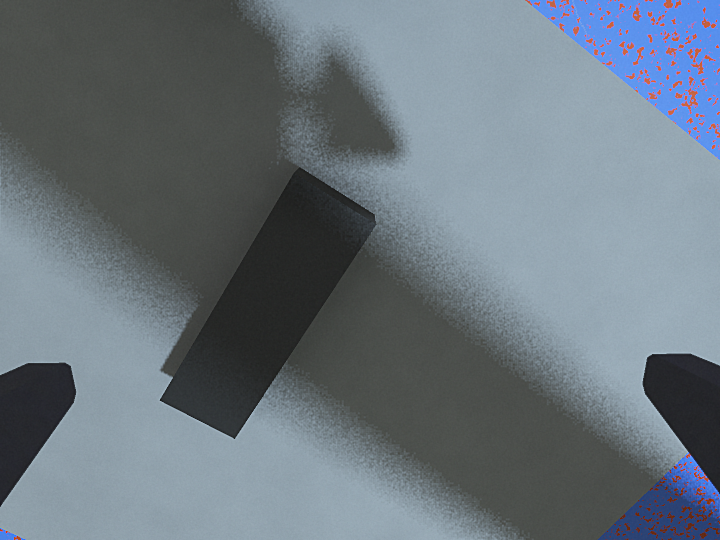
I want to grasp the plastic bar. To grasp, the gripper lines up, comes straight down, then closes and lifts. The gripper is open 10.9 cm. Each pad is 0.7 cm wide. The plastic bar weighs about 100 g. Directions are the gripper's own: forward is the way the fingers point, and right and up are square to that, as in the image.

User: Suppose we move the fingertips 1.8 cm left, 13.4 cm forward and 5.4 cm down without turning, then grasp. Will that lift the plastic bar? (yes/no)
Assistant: no
